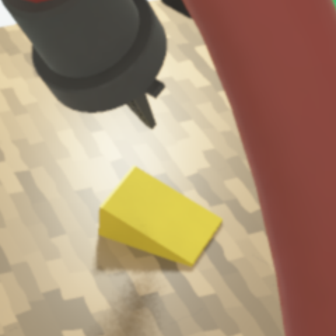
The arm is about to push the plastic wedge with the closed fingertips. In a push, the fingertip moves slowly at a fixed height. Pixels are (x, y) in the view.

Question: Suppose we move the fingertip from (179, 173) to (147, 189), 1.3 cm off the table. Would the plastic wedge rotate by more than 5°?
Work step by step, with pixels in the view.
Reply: In the view, it goes mostly left.
The center of mass is at (149, 214).
The push's line passes above the center of mass.
Pushing left, above the center of mass, turns it counterclockwise.
Answer: Yes.
